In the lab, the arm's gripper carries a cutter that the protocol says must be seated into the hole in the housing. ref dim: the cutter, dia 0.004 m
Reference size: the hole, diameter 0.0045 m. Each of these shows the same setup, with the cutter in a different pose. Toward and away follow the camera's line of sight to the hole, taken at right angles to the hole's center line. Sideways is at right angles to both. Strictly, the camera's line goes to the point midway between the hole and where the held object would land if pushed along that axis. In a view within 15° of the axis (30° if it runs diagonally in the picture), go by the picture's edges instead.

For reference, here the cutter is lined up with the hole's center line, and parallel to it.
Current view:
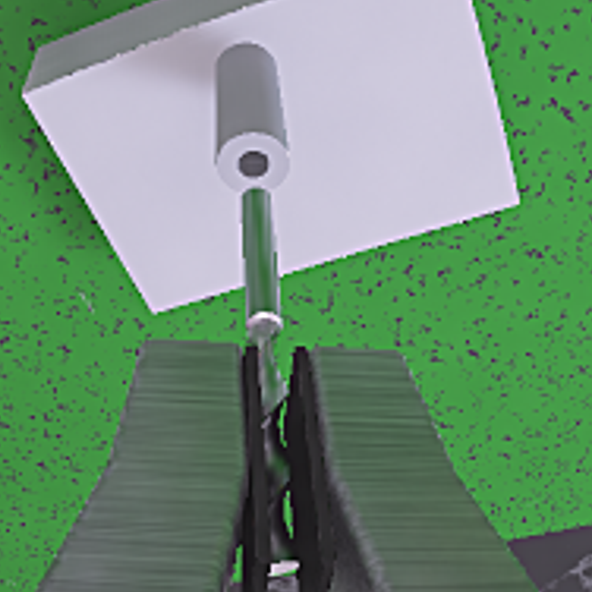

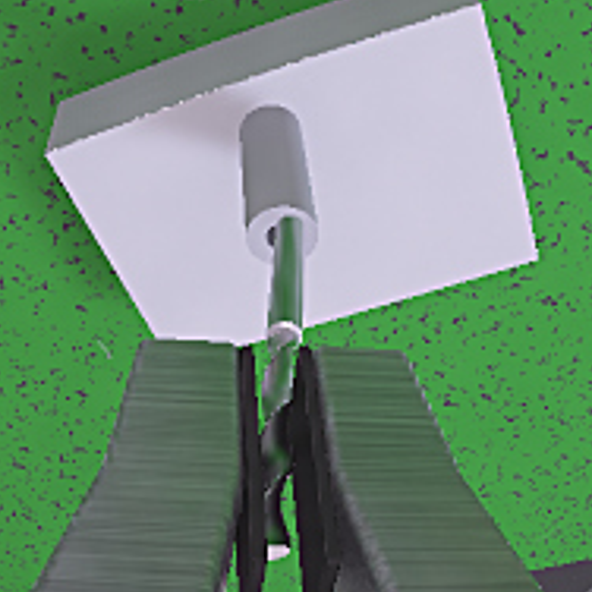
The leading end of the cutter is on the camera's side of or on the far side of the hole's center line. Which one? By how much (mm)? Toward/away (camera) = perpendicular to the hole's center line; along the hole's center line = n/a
Camera's side, 3.8 mm
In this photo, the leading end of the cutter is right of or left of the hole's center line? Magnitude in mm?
Right, 1.3 mm
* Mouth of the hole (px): (282, 236)
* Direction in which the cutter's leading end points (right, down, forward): [0.14, -0.59, 0.79]

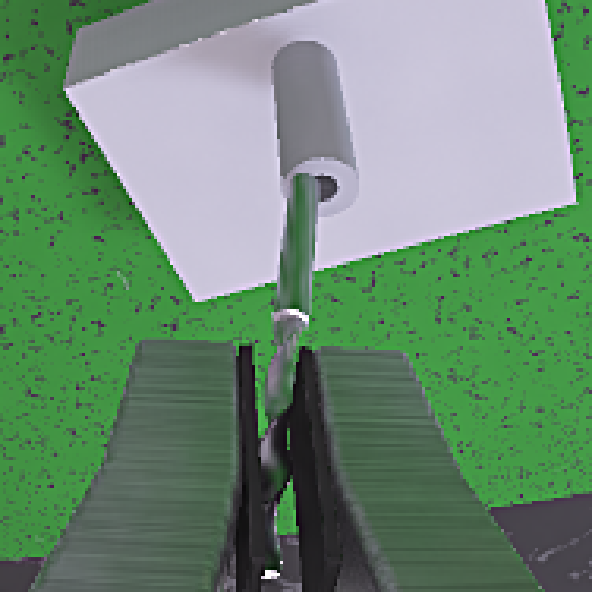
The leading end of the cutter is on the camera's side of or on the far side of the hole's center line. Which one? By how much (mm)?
Camera's side, 1.5 mm
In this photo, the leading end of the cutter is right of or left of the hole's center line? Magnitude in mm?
Left, 2.0 mm
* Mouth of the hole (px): (321, 188)
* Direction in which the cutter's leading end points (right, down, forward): [0.17, -0.74, 0.66]

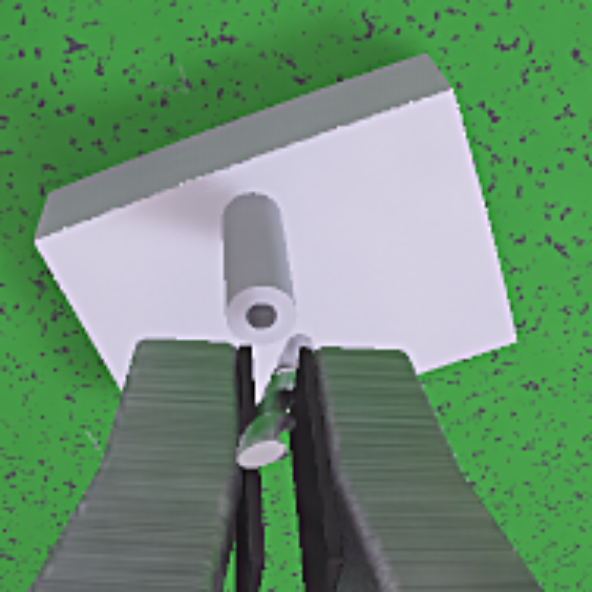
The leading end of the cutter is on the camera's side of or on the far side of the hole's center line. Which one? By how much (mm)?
Far side, 2.3 mm
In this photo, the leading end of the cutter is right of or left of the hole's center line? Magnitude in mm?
Right, 4.9 mm
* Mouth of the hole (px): (261, 316)
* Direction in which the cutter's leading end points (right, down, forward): [0.20, -0.14, 0.97]

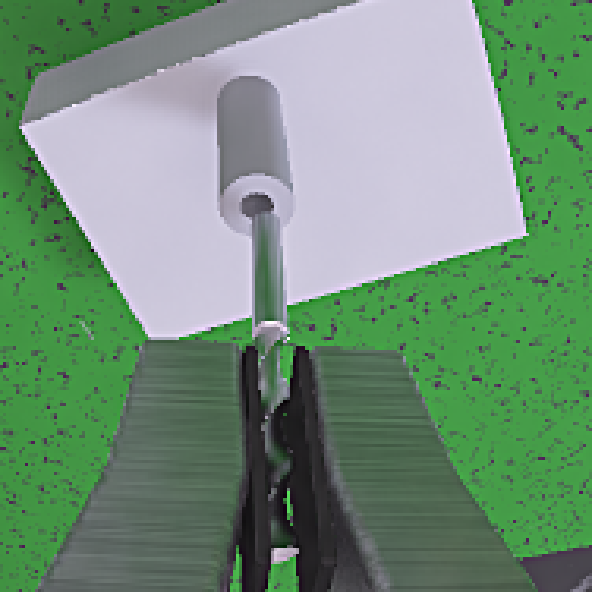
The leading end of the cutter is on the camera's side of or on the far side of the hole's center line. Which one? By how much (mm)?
Far side, 1.2 mm
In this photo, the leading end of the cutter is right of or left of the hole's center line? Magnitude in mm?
Right, 1.0 mm
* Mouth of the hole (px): (256, 206)
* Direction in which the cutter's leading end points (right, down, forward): [0.07, -0.60, 0.79]

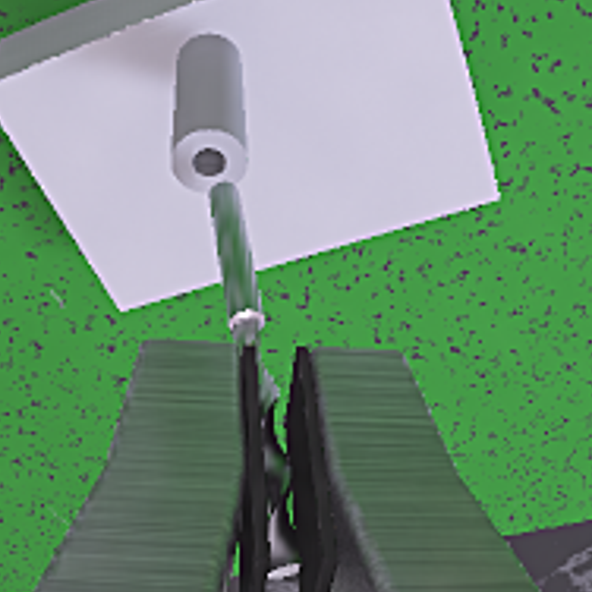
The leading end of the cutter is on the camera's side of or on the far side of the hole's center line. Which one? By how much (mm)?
Far side, 2.2 mm
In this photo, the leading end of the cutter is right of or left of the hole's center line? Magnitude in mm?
Right, 1.8 mm
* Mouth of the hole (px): (209, 162)
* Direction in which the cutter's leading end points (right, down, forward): [-0.06, -0.71, 0.71]

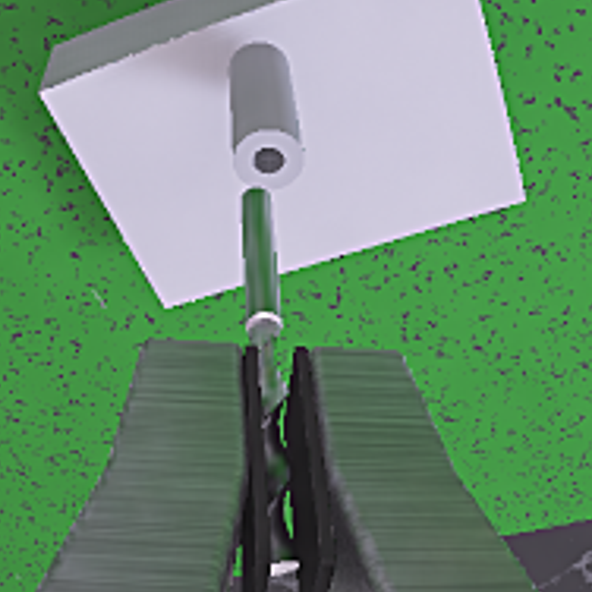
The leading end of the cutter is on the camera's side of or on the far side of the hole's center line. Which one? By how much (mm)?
Camera's side, 1.5 mm
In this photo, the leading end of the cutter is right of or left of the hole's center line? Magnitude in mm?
Left, 2.2 mm
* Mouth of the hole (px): (268, 160)
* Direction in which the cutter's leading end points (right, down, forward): [0.03, -0.69, 0.72]

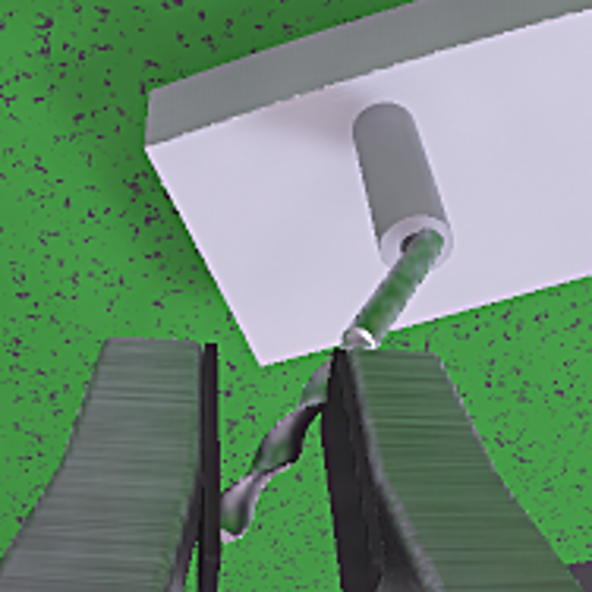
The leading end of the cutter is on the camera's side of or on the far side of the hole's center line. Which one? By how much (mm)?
Camera's side, 1.2 mm
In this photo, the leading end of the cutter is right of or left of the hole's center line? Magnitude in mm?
Right, 2.1 mm
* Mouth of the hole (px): (416, 246)
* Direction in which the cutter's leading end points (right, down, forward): [0.54, -0.54, 0.65]
